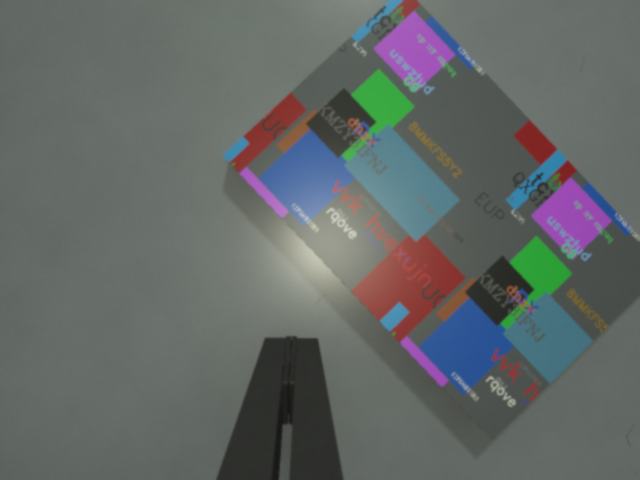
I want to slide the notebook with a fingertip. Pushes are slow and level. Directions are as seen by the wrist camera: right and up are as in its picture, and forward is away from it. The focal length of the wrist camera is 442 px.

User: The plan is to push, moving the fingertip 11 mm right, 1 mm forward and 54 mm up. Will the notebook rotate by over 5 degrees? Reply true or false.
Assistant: true

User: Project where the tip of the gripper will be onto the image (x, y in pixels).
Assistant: (323, 201)

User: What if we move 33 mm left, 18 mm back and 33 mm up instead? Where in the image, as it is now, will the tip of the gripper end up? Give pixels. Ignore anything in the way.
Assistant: (182, 264)
